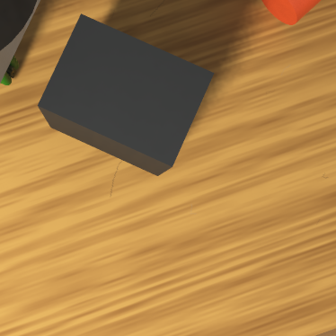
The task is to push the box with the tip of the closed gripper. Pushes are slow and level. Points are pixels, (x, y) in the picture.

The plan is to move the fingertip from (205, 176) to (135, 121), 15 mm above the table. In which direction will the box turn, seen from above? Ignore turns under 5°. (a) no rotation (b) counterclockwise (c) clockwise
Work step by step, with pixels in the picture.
In the picture, it goes mostly left.
The center of mass is at (123, 103). Projected to the push's height, it's at (121, 110).
The push's line passes through the center of mass.
Pushing left, through the center of mass, slides it with almost no turn.
Answer: a
